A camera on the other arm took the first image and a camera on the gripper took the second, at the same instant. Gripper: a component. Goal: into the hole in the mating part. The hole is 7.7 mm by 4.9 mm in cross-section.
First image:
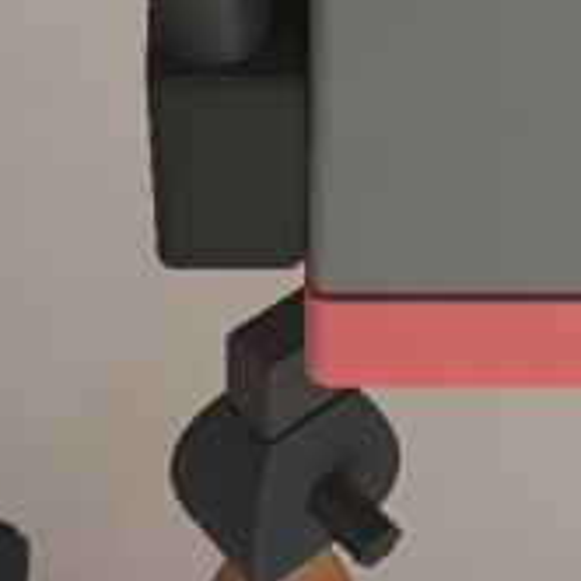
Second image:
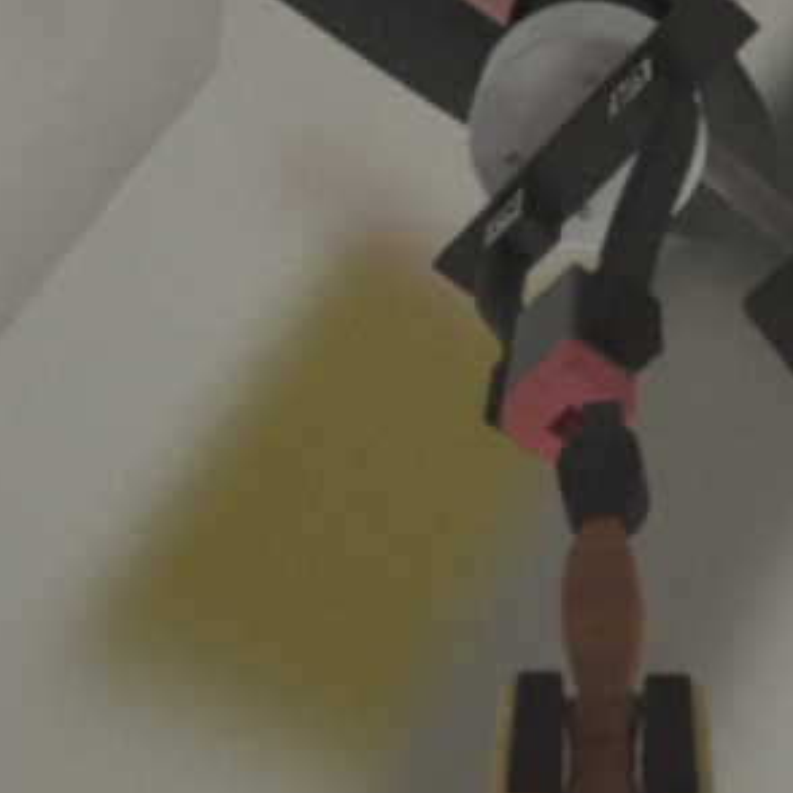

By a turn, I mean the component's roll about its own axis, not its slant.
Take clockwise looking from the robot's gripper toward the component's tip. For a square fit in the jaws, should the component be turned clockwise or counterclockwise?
clockwise
